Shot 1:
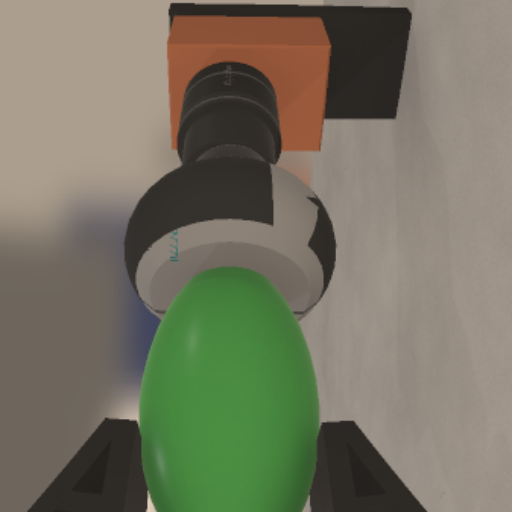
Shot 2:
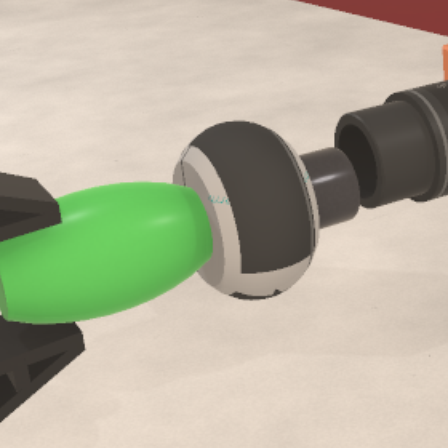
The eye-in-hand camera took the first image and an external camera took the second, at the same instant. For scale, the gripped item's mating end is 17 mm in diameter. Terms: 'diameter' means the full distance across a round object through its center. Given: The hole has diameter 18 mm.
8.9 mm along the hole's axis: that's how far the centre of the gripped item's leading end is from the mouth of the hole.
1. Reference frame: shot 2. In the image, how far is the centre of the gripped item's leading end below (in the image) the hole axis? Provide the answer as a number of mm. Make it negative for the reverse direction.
4

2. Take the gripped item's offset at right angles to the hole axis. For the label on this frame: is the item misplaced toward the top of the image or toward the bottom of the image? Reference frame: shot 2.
Bottom

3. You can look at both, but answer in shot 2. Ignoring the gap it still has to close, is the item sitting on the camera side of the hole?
Yes

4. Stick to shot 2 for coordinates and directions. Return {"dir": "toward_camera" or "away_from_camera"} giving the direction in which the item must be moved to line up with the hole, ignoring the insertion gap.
{"dir": "away_from_camera"}

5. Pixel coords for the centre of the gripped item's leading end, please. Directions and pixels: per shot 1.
x=230, y=174

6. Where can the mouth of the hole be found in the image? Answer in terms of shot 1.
x=228, y=180

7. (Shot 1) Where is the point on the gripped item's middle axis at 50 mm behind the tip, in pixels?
x=229, y=372

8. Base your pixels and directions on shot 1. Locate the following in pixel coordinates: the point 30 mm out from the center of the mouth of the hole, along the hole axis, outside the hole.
x=226, y=273

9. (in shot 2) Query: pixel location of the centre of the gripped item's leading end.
x=342, y=183

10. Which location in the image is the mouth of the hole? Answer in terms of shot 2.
x=357, y=161

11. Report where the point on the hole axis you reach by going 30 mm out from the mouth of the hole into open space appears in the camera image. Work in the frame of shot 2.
x=239, y=193

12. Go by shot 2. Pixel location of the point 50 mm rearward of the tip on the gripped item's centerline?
x=127, y=243

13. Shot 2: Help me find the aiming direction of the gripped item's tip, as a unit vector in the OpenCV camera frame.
[0.85, -0.24, 0.47]

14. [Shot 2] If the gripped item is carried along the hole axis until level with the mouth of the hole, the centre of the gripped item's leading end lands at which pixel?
x=376, y=173

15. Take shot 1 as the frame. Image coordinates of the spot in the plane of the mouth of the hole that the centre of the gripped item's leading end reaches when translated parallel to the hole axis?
x=231, y=151

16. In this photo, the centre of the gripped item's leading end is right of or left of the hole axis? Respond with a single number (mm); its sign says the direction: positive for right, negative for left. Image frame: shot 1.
0
